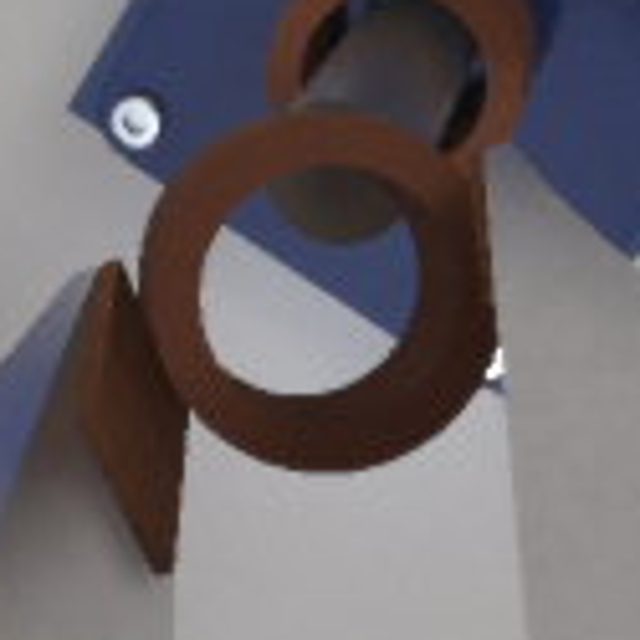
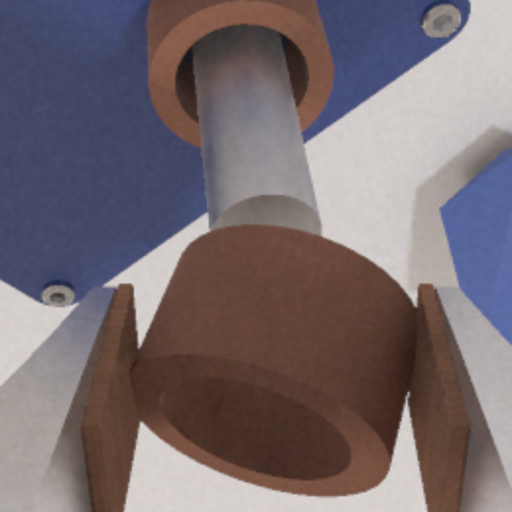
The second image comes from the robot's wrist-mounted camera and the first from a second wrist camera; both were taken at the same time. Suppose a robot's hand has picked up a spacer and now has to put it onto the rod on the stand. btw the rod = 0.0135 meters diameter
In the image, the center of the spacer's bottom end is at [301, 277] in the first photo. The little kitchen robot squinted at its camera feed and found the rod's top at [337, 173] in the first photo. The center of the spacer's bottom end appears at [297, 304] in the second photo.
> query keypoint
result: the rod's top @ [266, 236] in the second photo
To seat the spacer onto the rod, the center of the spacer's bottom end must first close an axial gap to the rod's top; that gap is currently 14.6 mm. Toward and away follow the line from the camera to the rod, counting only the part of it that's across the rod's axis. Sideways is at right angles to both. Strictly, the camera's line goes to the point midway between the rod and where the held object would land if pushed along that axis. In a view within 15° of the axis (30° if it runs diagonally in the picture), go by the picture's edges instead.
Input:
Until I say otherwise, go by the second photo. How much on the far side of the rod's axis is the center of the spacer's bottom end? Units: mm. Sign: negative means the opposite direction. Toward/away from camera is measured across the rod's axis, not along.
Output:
-3.8
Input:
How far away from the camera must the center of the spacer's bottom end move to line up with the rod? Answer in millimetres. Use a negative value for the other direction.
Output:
3.8
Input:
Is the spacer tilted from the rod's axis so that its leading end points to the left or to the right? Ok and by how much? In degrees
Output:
24 deg right
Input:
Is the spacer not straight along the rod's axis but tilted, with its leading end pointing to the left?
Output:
no
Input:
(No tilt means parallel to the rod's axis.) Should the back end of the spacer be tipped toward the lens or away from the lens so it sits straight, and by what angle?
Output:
Toward the lens, 6°
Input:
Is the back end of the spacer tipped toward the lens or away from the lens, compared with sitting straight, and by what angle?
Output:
Away from the lens, 6°
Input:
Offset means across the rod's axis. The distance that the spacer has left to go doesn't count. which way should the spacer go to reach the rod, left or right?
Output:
left
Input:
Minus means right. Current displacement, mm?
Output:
-2.1 mm
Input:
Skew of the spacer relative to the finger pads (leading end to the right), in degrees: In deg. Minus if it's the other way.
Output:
17
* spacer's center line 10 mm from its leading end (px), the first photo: [320, 288]
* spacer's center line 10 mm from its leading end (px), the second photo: [269, 385]
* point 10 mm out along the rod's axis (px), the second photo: [276, 298]
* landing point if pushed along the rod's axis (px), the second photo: [280, 210]
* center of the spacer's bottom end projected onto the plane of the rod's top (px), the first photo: [333, 220]
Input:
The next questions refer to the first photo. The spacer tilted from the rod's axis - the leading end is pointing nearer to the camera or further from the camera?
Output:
further
